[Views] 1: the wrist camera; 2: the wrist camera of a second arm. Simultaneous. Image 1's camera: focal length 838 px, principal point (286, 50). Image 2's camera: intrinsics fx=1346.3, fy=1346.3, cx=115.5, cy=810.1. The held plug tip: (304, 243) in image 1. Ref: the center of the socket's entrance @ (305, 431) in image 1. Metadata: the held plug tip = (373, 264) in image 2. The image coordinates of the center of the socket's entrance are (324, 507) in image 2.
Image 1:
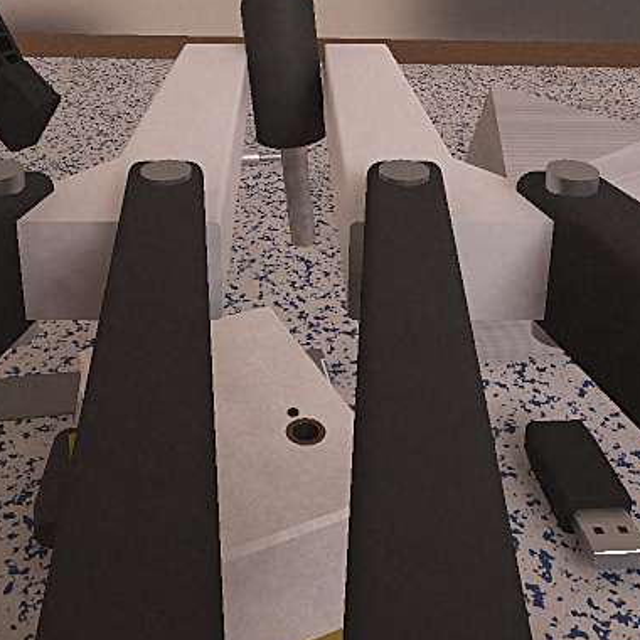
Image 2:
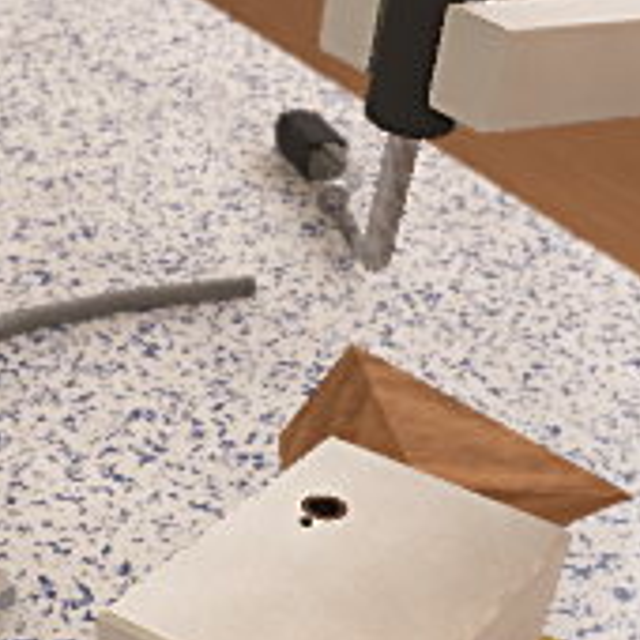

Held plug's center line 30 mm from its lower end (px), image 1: (283, 59)
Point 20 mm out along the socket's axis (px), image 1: (306, 325)
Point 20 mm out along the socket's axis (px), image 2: (344, 378)
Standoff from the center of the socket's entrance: 35.2 mm
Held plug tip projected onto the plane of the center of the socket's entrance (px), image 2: (333, 507)
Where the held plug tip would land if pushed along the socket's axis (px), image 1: (302, 436)
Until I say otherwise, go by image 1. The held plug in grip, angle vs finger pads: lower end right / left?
Right
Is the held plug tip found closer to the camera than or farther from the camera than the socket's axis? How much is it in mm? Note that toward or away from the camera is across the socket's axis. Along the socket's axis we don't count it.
Closer, 1.3 mm
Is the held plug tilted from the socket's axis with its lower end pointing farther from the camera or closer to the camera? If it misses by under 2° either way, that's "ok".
ok
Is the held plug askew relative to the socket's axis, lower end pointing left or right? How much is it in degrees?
Right, 6°
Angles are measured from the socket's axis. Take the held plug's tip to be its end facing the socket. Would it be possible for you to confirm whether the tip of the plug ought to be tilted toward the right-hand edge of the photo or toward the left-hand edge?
It ought to be tilted toward the left-hand edge.
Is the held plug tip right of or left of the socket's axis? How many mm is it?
Left, 0.5 mm
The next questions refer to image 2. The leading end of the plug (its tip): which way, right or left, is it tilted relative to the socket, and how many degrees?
Left, 4°
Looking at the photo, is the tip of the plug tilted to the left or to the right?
To the left.
